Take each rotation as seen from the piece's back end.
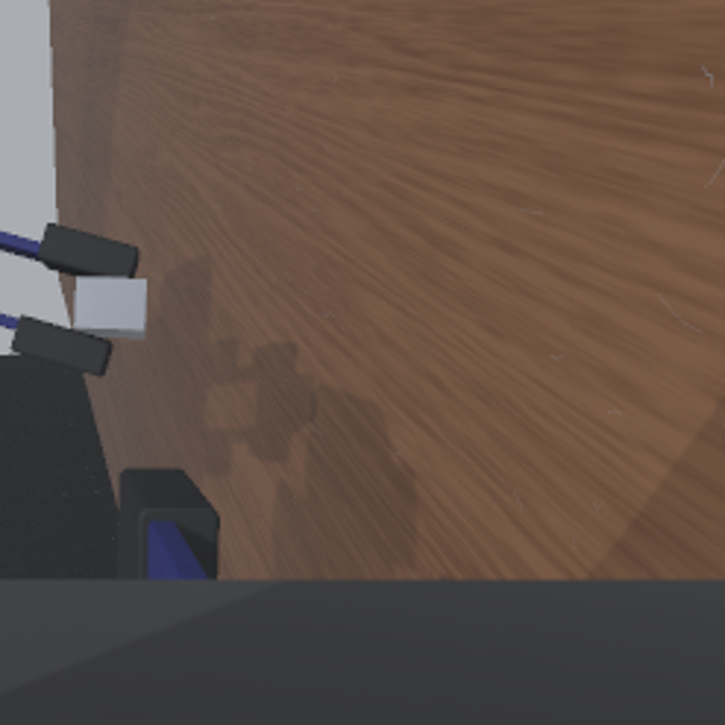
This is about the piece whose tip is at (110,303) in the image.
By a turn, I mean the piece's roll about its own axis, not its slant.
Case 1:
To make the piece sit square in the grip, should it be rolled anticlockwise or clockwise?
anticlockwise
